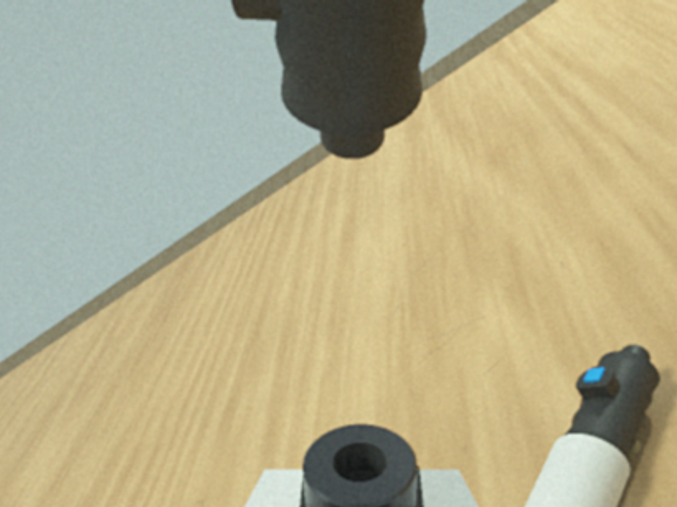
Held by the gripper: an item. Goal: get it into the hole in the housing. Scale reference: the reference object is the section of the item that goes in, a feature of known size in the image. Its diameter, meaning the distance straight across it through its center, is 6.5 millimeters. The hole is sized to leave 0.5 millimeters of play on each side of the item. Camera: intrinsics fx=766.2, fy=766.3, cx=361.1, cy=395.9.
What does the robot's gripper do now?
Swing the item's back end 16° farther from the camera, pivoting on its tip. Move the item 3 mm closer to the camera. Then slide it straight in.
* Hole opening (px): (359, 461)
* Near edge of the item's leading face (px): (353, 160)
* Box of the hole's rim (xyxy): [332, 442, 386, 482]
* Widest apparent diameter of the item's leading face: 65 px
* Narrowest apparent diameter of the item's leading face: 44 px
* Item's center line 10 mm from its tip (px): (351, 46)
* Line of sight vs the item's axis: 50°
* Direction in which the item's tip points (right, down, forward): [0.00, 0.53, 0.85]
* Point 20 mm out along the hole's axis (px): (356, 345)
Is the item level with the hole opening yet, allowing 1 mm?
No
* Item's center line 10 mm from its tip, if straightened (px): (349, 31)
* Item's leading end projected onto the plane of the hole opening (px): (360, 447)
